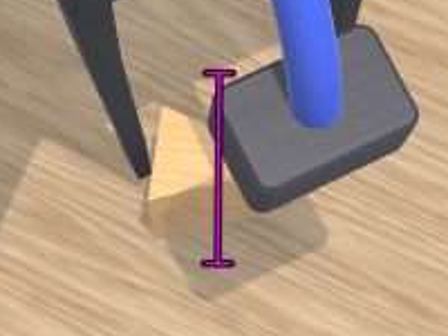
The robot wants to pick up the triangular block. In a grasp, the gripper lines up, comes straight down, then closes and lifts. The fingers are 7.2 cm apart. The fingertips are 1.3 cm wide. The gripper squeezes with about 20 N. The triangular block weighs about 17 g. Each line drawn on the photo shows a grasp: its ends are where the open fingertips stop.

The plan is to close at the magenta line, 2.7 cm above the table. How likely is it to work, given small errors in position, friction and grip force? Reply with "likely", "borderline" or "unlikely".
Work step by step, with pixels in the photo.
Open fingertips: (219, 73) and (217, 263)
Way in: clear.
The fingers overlap it by 0.8 cm from their tips.
Width at the pads: 2.3 cm
Once gripped, the pads press on it about 20° from head-on.
Weight: about 17 g
Center of mass: (202, 178), 0.6 cm horizontally from the middle of where it's gripped
The pads can hold that.
Answer: likely
